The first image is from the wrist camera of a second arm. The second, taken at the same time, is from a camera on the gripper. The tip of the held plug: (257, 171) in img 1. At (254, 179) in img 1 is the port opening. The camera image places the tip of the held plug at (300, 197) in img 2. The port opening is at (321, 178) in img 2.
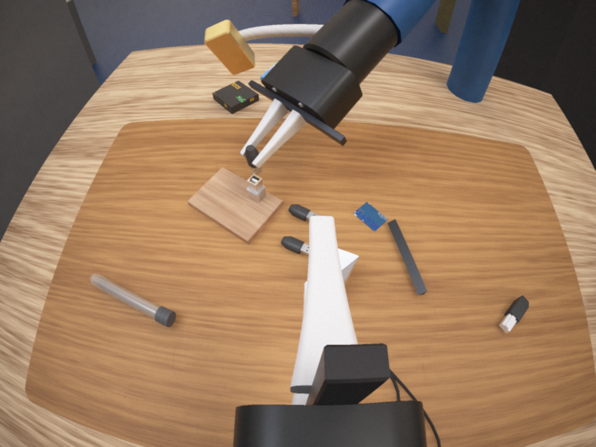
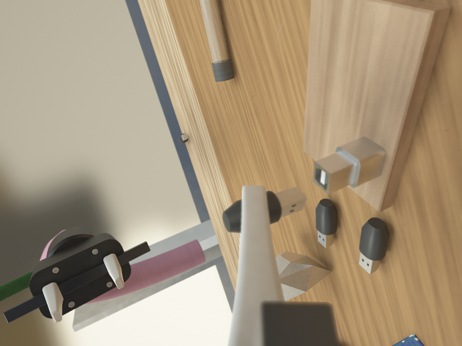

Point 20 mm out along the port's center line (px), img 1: (252, 166)
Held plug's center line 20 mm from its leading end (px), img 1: (252, 157)
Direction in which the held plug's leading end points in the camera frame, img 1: [0.09, 0.53, 0.84]
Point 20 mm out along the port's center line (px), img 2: (280, 196)
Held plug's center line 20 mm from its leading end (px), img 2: (256, 212)
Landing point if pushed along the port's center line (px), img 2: (323, 186)
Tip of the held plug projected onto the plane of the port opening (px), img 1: (258, 179)
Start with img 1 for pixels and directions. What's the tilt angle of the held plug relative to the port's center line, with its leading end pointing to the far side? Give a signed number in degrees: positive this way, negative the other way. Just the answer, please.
-2
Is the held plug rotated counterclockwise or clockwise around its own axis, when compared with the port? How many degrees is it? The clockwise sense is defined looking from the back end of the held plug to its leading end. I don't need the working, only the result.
Clockwise, 12 degrees
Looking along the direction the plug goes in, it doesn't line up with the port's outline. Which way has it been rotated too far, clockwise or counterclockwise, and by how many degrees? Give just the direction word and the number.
clockwise 12
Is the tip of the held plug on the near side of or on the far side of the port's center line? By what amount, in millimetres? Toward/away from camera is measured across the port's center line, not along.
Near side, 1.0 mm
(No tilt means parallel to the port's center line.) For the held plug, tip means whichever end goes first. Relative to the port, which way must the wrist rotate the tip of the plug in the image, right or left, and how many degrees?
Left, 5 degrees
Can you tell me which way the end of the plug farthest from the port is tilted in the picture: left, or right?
Left
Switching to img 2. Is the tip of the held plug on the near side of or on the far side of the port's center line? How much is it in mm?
Far side, 1.2 mm
